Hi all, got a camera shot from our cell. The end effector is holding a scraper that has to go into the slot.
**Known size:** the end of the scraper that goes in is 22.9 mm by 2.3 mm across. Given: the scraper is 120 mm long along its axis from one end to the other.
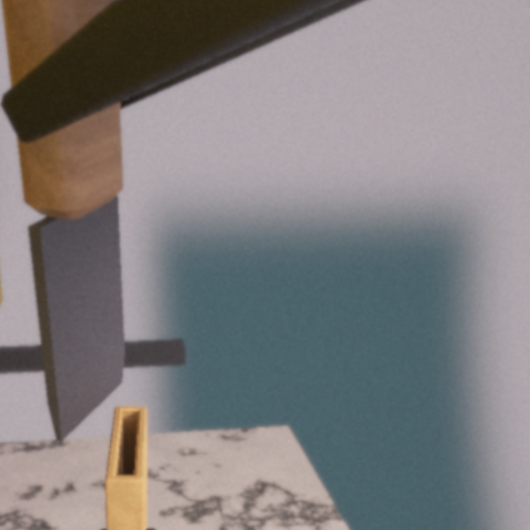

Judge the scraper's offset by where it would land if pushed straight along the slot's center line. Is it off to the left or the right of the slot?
left

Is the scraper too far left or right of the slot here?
left

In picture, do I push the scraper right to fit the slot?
Yes

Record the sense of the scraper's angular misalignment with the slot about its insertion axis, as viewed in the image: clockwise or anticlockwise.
clockwise

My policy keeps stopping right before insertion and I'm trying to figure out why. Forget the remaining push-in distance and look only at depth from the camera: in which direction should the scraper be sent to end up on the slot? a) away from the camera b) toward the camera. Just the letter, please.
b

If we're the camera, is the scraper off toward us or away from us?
away from us

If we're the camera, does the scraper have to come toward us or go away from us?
toward us

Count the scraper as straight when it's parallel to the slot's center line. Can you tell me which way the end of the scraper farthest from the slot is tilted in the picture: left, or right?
Left

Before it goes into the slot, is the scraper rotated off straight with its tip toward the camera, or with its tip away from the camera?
It's rotated with its tip away from the camera.

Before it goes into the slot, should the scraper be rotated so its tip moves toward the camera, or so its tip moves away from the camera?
It should be rotated so its tip moves toward the camera.

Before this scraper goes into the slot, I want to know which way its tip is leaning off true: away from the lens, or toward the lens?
Away from the lens
